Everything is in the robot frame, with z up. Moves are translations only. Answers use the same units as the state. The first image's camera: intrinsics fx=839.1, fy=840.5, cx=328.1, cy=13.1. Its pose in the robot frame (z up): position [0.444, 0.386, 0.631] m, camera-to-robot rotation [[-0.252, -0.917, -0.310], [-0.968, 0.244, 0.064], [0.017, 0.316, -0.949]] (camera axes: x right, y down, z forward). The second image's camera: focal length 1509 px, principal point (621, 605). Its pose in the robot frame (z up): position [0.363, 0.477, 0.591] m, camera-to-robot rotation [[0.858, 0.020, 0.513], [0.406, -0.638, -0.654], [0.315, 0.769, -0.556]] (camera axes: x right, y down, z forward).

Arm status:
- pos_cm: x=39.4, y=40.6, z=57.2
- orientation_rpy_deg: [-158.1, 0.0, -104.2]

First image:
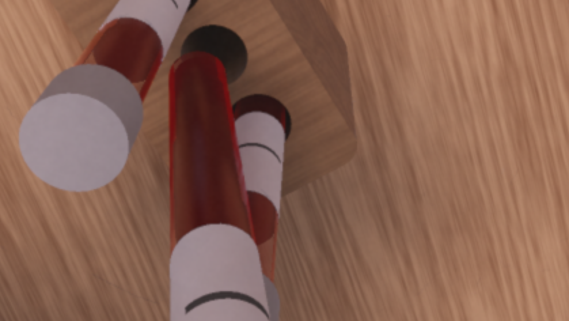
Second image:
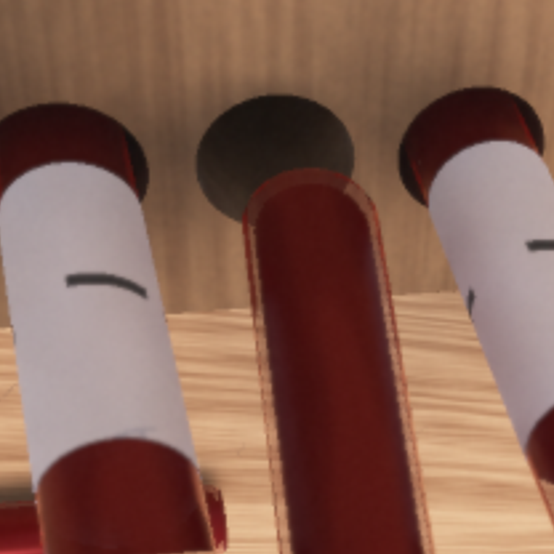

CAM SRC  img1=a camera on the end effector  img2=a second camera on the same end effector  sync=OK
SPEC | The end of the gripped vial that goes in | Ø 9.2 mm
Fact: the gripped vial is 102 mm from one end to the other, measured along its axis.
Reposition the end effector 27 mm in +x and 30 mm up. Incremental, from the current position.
x=2.7, y=0.0, z=3.0
